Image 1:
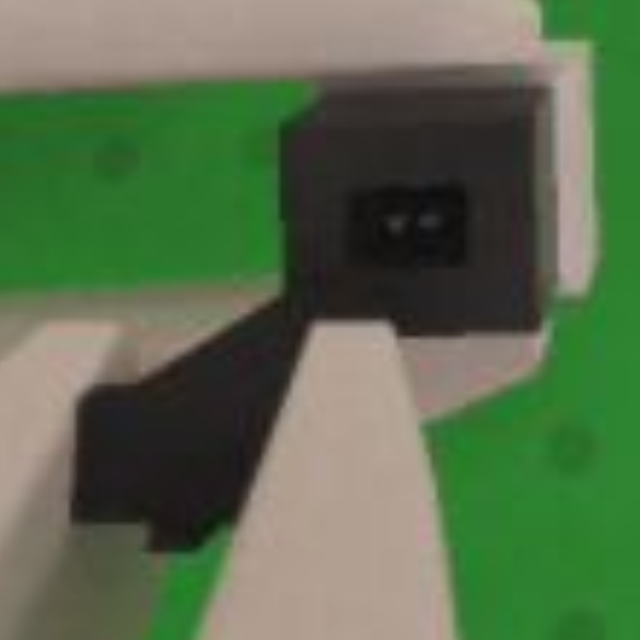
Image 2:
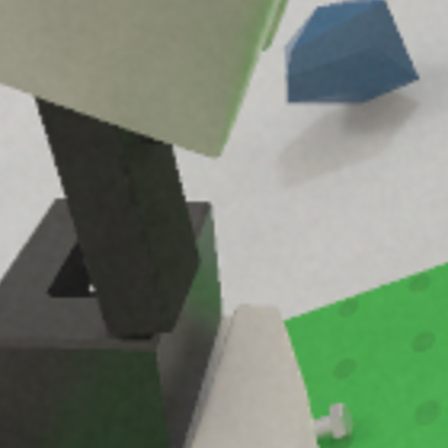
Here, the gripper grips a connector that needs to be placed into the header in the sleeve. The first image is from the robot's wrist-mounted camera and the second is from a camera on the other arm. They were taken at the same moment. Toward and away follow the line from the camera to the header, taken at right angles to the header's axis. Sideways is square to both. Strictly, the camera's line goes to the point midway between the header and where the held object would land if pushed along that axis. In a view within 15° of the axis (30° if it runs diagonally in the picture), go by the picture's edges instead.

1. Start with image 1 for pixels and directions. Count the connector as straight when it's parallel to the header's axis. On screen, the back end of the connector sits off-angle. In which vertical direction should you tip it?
Down

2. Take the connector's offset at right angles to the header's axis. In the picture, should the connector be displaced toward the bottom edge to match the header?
No

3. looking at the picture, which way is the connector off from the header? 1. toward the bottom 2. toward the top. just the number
1

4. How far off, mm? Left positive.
4 mm

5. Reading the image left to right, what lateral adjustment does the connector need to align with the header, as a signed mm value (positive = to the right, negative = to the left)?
+4 mm

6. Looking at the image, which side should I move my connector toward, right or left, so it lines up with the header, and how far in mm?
Right, 4 mm
